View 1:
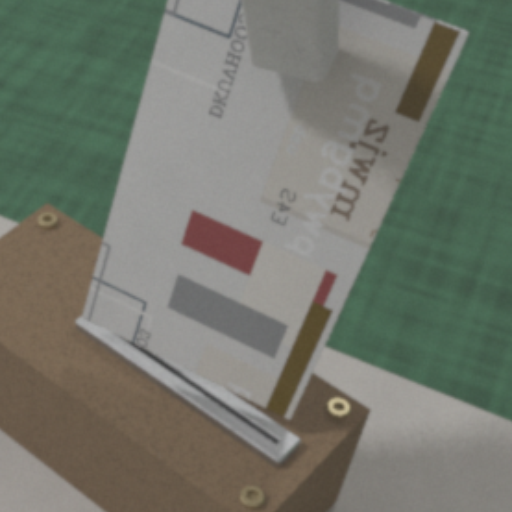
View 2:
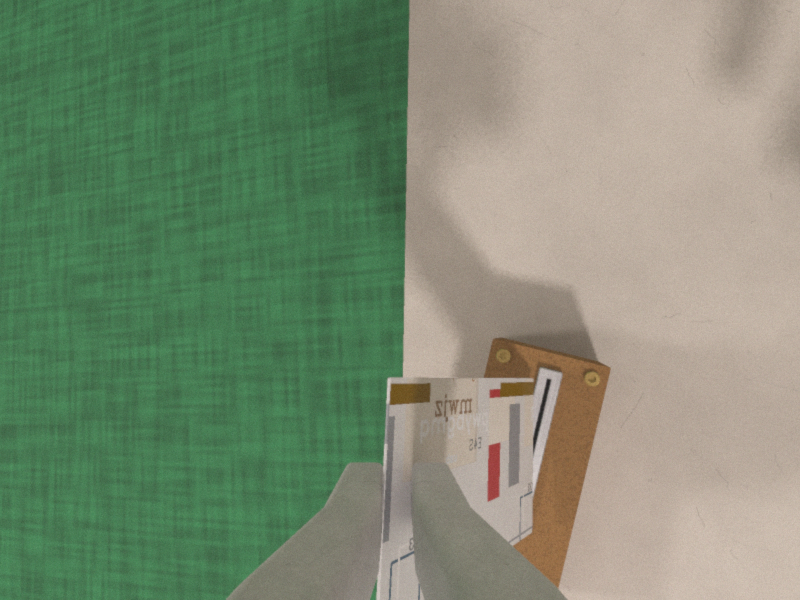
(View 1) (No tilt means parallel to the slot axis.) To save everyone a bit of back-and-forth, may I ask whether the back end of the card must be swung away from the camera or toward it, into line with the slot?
Toward
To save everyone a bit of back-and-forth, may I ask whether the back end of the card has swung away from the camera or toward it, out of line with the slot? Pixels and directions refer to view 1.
Away
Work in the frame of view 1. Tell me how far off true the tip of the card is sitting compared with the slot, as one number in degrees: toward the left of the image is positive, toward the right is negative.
11°
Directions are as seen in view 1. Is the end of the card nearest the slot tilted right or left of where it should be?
left
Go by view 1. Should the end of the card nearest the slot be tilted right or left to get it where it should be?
right
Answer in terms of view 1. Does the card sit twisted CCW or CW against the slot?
It sits twisted 13° CCW.
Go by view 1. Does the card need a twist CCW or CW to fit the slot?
It needs a 13° twist CW.
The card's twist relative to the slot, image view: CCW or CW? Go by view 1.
CCW
